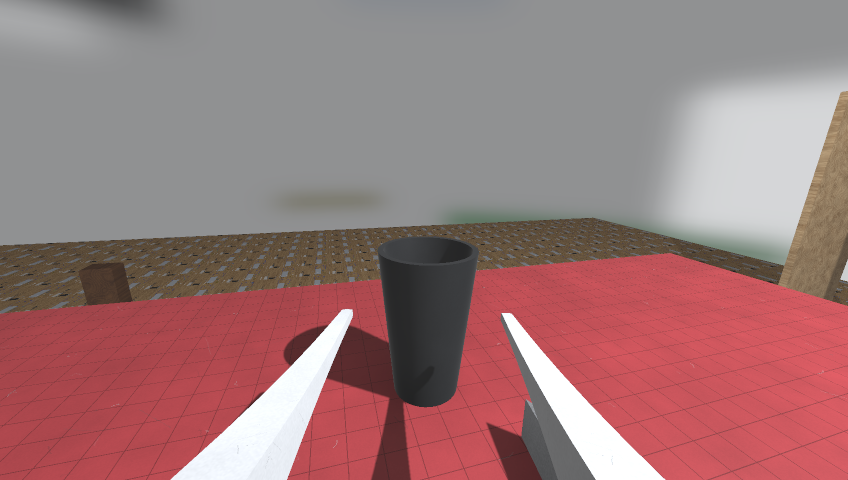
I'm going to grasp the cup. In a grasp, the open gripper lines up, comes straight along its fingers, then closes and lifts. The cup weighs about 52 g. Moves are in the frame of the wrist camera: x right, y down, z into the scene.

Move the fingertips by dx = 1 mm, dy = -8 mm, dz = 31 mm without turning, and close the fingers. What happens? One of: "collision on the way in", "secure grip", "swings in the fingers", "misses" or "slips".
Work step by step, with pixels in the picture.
Open fingertips: (366, 286) and (490, 289)
Their height above the table: 76 mm
Way in: clear.
The fingers overlap it by 19 mm from their tips.
Width at the pads: 52 mm
Once gripped, the pads press on it about 20° from head-on.
Weight: about 52 g
Center of mass: (426, 321)
The pads can hold that.
Answer: secure grip
